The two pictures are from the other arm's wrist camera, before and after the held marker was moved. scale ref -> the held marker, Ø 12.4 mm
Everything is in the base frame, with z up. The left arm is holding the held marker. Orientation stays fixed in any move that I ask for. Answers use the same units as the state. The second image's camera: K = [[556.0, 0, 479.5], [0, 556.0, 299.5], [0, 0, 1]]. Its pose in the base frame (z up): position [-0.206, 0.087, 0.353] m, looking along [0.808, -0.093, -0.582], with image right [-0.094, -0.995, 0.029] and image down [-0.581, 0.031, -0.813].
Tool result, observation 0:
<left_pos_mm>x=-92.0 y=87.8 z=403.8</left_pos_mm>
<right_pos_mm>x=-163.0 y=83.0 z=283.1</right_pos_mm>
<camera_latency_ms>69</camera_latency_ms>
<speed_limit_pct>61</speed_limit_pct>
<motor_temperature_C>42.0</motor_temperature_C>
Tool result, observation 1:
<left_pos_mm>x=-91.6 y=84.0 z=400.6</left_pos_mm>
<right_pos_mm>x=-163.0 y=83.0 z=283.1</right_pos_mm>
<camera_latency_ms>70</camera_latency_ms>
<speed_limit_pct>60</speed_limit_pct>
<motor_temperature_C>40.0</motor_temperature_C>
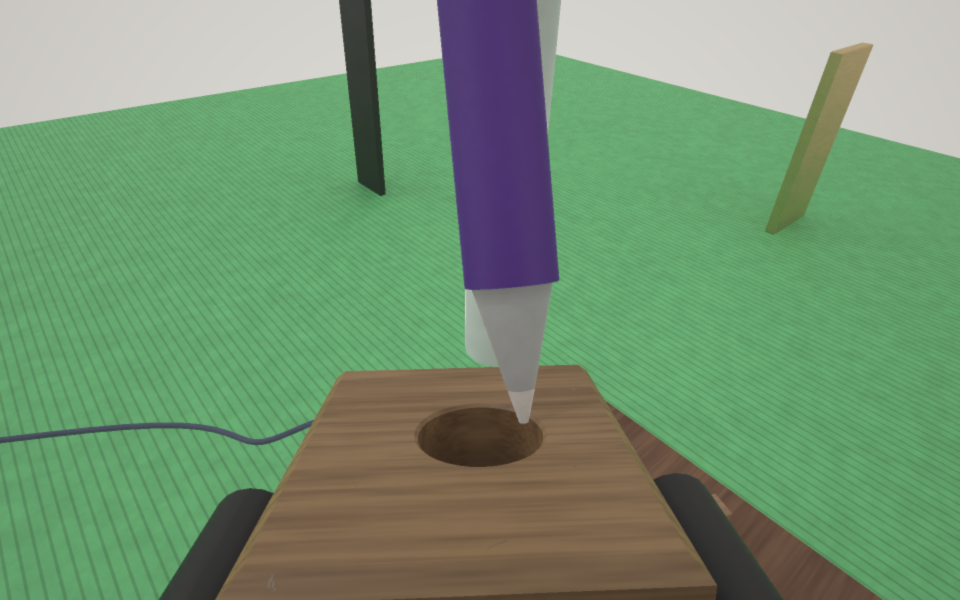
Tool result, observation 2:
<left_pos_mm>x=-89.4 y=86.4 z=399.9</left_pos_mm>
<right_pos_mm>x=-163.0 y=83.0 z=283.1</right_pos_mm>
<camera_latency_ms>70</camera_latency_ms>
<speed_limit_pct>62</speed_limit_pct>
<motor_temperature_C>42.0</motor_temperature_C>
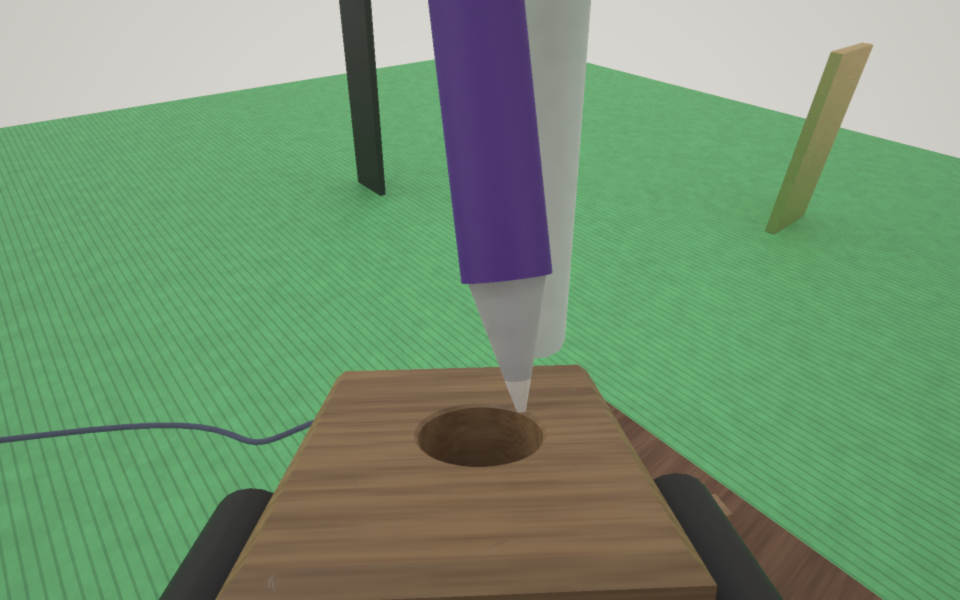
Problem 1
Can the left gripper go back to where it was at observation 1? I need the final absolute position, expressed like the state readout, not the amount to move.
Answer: x=-91.6 y=84.0 z=400.6
